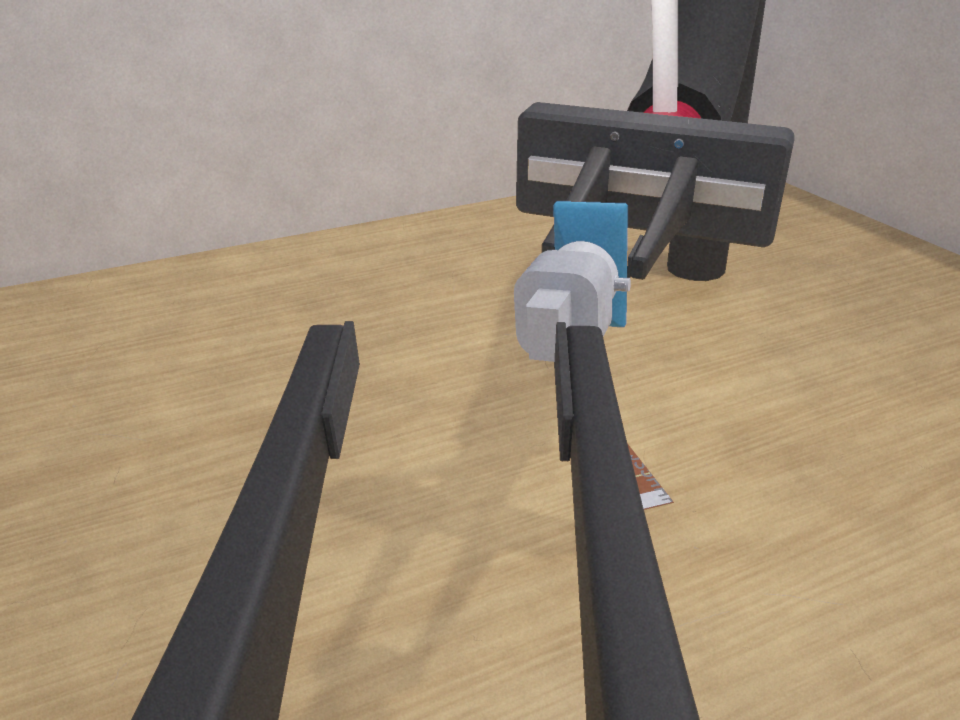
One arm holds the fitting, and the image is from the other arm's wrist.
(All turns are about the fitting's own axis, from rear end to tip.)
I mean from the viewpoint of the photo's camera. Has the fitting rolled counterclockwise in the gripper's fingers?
yes

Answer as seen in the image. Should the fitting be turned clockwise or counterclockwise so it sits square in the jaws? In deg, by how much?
6 degrees clockwise

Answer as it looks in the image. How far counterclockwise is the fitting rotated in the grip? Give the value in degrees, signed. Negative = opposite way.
6

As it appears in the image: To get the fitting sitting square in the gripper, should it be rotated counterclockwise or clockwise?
clockwise
